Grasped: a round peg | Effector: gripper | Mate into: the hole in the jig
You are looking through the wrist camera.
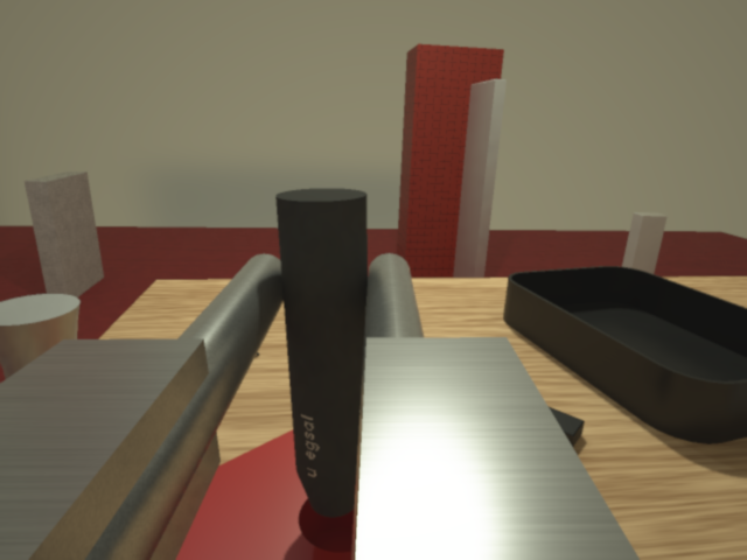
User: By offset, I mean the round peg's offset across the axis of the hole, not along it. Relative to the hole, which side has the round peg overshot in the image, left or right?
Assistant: Left

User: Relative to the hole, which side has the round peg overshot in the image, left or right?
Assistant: Left

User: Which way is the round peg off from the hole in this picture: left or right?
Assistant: left

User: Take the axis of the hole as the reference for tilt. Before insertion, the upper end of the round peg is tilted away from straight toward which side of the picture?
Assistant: Left
